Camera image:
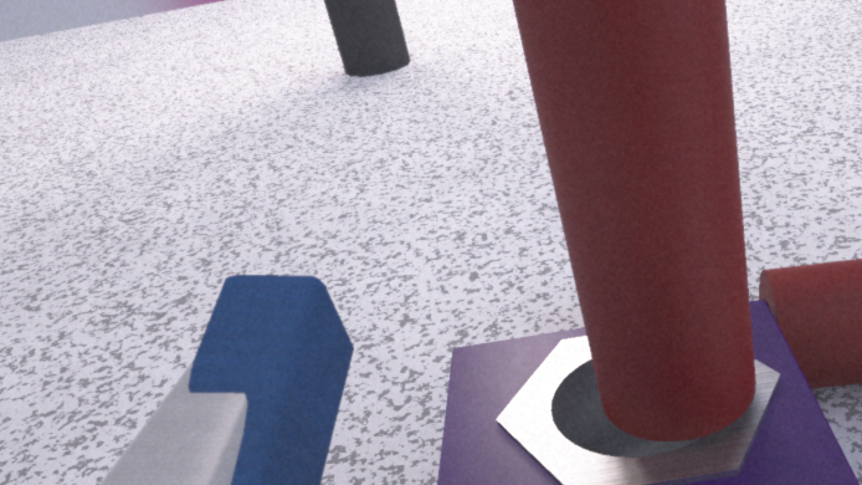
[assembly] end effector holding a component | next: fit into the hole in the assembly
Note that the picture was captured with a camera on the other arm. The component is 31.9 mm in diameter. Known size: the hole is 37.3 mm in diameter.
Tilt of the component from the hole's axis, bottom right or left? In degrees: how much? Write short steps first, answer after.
Bottom at (677,389)
50 mm back along its center line: (643,159)
If it were straight, that would be at (655,156)
The difference has a component of 12.8 px left
At about 5.88 px/mm, that's 12.8 / 5.88 = 2.2 mm
Its rear end leans asin(2.2 / 50) = 3° that way, so its bottom points right
So: right, 3°

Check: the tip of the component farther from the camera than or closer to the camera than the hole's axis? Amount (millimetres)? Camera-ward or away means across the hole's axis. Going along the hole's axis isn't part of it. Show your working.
Bottom at (677,389), hole at (639,396)
Gap along the axis ≈ 1.7 mm
Pushed straight in, it lands at (678,395)
Its miss has a component of 3.7 px closer to the camera
Scale that way ≈ 2.96 px/mm
Offset = 3.7 / 2.96 = 1.2 mm
So: closer, 1.2 mm

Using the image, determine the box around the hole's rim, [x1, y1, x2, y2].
[551, 345, 728, 457]

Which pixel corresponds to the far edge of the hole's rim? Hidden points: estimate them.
(635,346)

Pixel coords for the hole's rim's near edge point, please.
(643,456)

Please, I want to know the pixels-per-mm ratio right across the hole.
4.8
